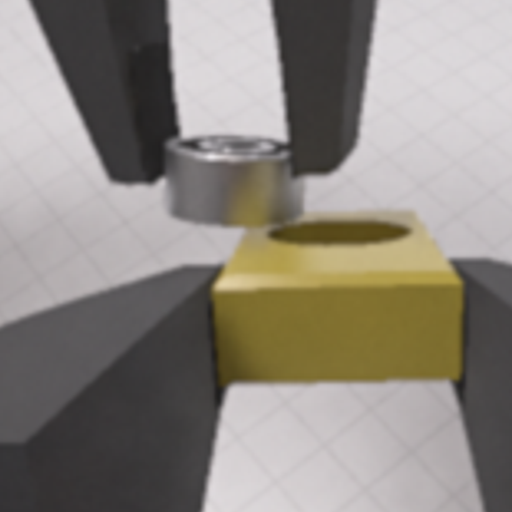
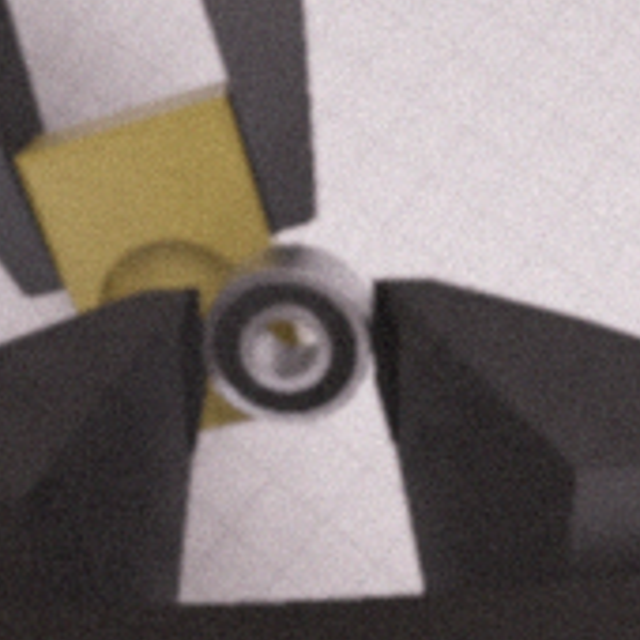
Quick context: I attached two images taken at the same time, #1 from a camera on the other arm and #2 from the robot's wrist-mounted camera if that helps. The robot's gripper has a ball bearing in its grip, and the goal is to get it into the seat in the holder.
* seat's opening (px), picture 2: [175, 312]
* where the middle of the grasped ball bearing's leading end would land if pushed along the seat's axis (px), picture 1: [234, 230]
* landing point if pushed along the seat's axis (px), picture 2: [294, 309]
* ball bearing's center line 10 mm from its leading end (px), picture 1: [236, 155]
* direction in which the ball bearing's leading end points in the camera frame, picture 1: [-0.07, 0.93, 0.37]
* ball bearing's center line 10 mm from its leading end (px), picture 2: [286, 345]
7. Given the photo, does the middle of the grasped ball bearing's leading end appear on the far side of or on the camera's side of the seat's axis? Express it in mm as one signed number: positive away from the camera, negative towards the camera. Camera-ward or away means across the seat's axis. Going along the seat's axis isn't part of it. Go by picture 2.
-3.9
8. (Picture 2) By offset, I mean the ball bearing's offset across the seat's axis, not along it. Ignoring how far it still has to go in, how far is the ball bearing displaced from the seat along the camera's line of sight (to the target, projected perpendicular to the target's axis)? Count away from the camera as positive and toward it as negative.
-3.9 mm
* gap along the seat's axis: 3.8 mm
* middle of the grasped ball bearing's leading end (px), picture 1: [233, 209]
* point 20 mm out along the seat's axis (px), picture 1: [336, 117]
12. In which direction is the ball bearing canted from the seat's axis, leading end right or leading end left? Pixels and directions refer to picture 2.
right
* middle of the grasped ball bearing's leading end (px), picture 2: [294, 319]
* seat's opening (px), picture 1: [339, 231]
